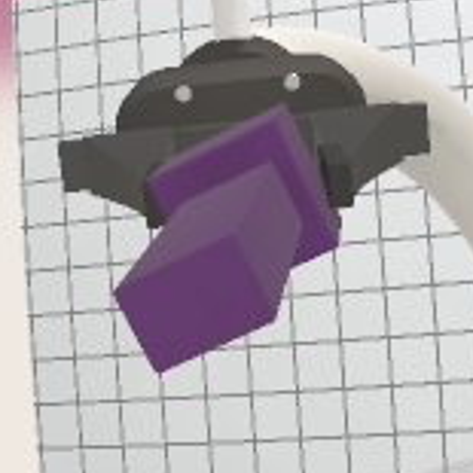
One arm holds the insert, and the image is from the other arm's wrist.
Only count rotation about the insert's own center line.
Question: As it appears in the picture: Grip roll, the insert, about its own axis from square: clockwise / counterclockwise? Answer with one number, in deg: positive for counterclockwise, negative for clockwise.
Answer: 21
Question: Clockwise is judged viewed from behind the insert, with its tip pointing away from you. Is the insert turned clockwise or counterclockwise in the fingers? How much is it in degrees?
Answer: clockwise, 21 degrees
